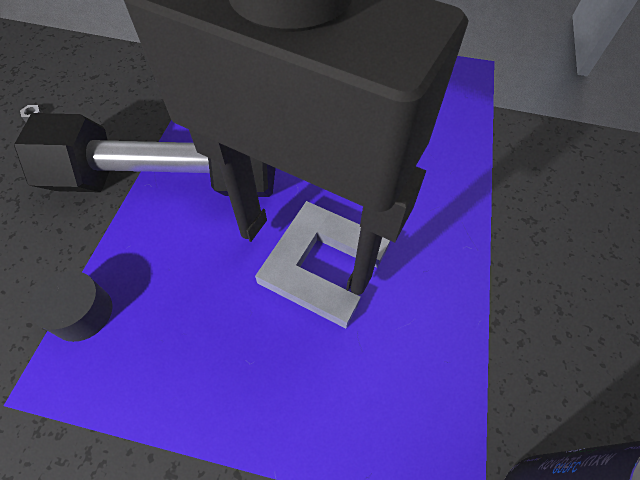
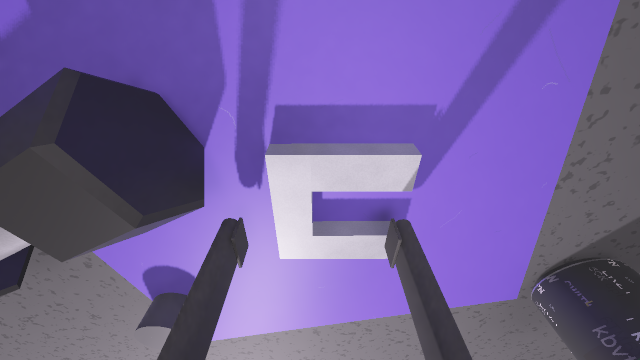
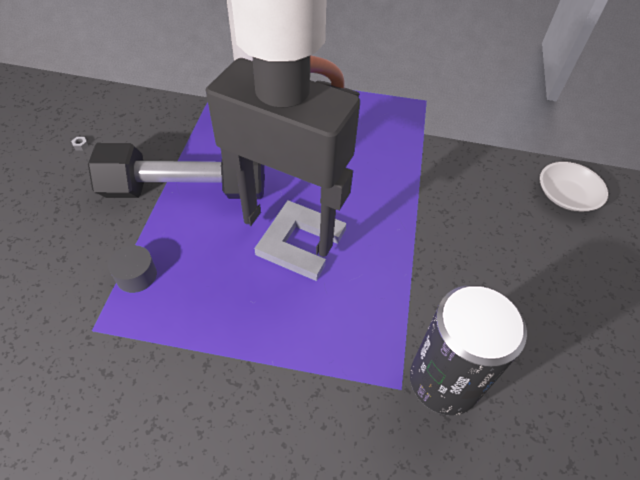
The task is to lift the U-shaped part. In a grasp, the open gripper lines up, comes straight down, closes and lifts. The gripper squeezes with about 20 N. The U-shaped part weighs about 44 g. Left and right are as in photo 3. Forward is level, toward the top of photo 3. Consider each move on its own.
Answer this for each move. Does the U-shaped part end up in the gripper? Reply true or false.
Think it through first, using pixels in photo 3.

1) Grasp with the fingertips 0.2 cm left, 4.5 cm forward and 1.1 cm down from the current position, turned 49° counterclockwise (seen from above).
Open fingertips: (255, 217) and (319, 199)
Their height above the table: 0.7 cm
Way in: clear.
The fingers overlap it by 0.6 cm from their tips.
They meet a corner or a slope.
That's too steep for friction to hold.
Answer: false

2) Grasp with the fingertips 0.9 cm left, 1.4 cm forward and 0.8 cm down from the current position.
Open fingertips: (249, 214) and (311, 240)
Their height above the table: 1.0 cm
Way in: clear.
The fingers overlap it by 0.3 cm from their tips.
Width at the pads: 2.1 cm
Once gripped, the pads press on it head-on.
Weight: about 44 g
Center of mass: (297, 237), 2.1 cm horizontally from the middle of where it's gripped
The pads can hold that.
Answer: true

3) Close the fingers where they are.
Open fingertips: (256, 219) and (320, 246)
Their height above the table: 1.8 cm
Way in: clear.
Between the pads: nothing. They close 0.5 cm short of it.
Answer: false

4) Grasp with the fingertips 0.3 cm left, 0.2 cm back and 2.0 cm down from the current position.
Open fingertips: (255, 232) and (317, 259)
Their height above the table: -0.2 cm
Way in: a finger hits the U-shaped part at (313, 259).
Answer: false

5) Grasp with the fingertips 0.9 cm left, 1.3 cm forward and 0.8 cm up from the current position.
Open fingertips: (248, 205) and (312, 232)
Their height above the table: 2.6 cm
Way in: clear.
Between the pads: nothing. They close 1.4 cm short of it.
Answer: false

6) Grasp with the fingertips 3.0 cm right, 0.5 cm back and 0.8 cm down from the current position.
Open fingertips: (283, 228) and (348, 256)
Their height above the table: 1.0 cm
Way in: a finger hits the U-shaped part at (278, 234).
Answer: false
